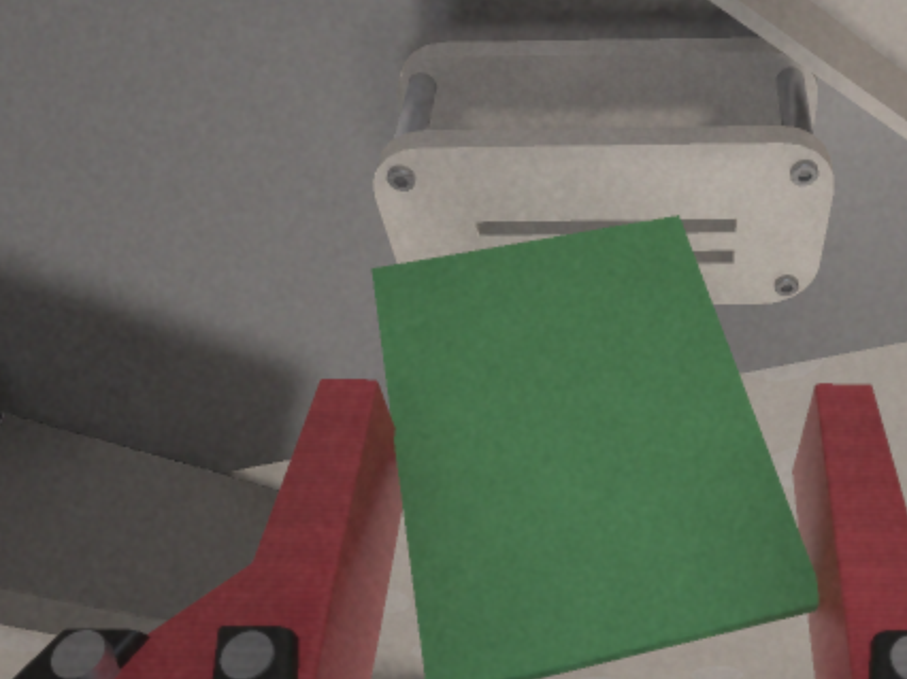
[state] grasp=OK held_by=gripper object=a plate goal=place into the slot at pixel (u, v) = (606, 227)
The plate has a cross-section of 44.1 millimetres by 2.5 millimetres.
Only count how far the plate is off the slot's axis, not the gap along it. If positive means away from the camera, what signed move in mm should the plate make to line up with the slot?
+16.1 mm
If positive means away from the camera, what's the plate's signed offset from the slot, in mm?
-16.1 mm
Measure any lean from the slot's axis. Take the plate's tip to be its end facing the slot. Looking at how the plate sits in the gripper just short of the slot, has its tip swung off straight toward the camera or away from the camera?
Its tip has swung 2° toward the camera.
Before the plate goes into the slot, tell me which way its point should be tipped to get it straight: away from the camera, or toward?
Away
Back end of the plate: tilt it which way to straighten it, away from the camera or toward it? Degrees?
Toward the camera, 2°
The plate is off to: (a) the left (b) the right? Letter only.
a
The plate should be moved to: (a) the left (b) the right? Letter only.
b
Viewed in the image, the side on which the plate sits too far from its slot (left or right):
Left
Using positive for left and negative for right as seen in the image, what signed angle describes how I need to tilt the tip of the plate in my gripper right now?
-15°
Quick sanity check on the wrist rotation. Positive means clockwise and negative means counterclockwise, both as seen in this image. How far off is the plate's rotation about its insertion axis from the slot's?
2°
